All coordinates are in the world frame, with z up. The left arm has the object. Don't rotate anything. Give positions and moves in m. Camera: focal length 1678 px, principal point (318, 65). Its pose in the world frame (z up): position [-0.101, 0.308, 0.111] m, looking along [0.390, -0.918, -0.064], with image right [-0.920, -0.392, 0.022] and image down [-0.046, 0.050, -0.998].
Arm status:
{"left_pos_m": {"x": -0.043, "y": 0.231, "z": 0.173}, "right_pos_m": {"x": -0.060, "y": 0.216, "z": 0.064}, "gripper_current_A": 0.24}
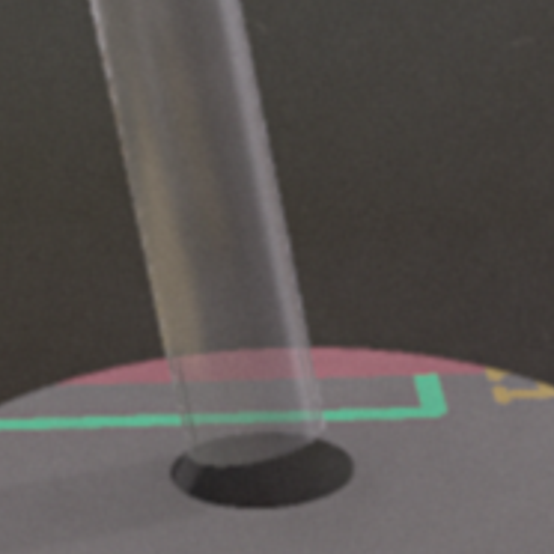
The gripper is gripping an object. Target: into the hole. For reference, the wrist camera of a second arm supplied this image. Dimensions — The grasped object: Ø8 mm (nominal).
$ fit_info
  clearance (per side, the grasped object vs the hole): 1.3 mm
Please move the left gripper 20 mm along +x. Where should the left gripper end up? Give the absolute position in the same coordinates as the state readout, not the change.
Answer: {"x": -0.023, "y": 0.231, "z": 0.173}

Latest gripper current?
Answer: 0.24 A

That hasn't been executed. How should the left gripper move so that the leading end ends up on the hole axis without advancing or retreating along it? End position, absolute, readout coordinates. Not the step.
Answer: {"x": -0.043, "y": 0.231, "z": 0.173}
